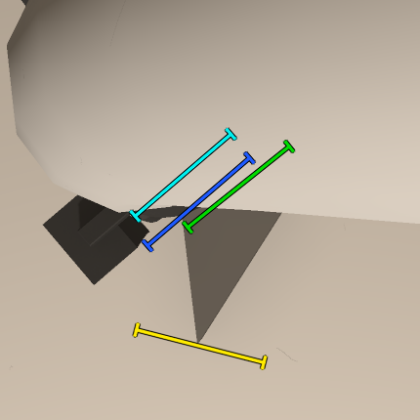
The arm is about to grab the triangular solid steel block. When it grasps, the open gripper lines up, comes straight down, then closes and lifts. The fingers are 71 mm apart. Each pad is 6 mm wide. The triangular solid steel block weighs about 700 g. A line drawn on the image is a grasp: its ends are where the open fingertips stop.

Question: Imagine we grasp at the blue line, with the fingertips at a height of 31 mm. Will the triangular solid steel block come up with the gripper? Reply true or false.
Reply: false
